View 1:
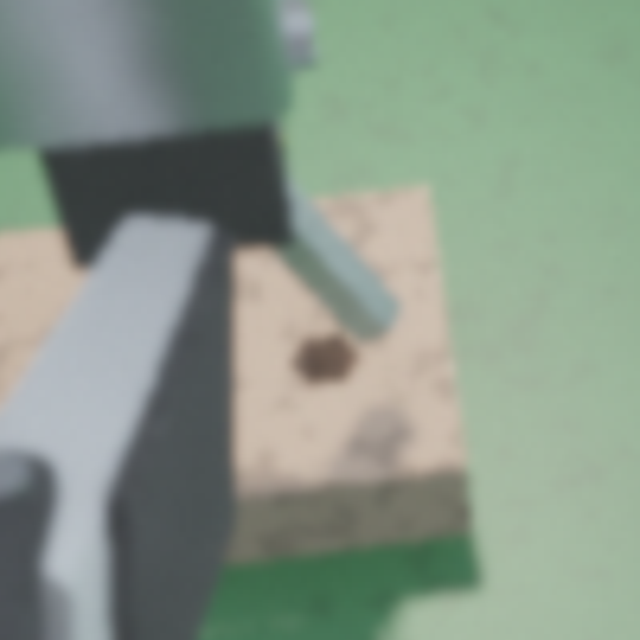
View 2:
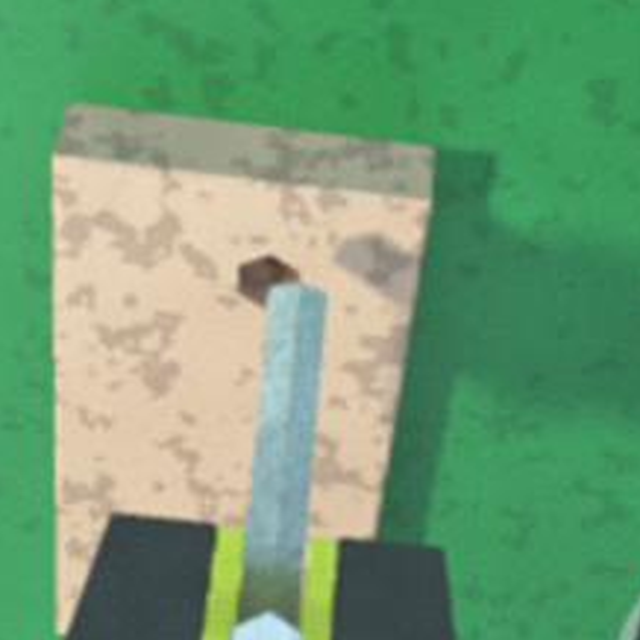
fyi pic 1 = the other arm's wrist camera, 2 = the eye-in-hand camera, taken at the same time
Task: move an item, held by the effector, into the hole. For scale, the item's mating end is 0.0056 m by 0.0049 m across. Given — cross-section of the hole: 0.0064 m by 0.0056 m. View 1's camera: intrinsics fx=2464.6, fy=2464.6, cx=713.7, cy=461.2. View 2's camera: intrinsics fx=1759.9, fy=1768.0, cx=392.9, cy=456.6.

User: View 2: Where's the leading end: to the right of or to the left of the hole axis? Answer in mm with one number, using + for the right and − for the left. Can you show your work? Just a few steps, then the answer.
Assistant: Leading end at (298, 294), hole at (268, 282)
Gap along the axis ≈ 7.2 mm
Pushed straight in, it lands at (304, 244)
Its miss has a component of 31.2 px to the right
Scale that way ≈ 11.23 px/mm
Offset = 31.2 / 11.23 = 2.8 mm
Answer: 2.8
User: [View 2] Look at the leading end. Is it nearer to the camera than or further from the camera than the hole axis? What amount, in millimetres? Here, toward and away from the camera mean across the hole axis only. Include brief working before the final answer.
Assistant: View 2: leading end at (298, 294), hole at (268, 282)
View 1: leading end at (376, 320), hole at (324, 359)
Let g be the gap along the axis, d the offset away from view 2's camera, and s the offset to the right in view 2
s ≈ 2.8 mm
In view 2 it looks 0.7 mm out along the axis: 0.62 g + 0.79 d - 0.01 s = 0.7
In view 1 it looks 4.6 mm across the axis (right is positive): -1.0 d - 0.07 s = 4.6
Solving: g = 7.3 mm, d = -4.8 mm
Answer: 4.8 mm nearer
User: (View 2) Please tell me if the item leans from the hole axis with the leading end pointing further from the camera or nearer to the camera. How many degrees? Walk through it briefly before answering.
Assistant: If it were straight, the item would be seen about 38° from end-on
It's seen about 63° from end-on
Its tail end leans 63 - 38 = 25° further from the camera, so its leading end points nearer to the camera
Answer: 25 degrees nearer
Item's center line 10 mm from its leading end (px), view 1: (311, 250)
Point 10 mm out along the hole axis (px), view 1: (311, 278)
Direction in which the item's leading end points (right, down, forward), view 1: [0.40, 0.50, 0.77]
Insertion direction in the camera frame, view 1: [-0.01, 0.62, 0.78]
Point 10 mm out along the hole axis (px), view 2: (258, 353)
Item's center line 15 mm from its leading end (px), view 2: (283, 457)
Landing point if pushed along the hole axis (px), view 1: (384, 378)
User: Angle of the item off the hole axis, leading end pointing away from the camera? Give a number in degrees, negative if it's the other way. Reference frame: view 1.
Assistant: 0
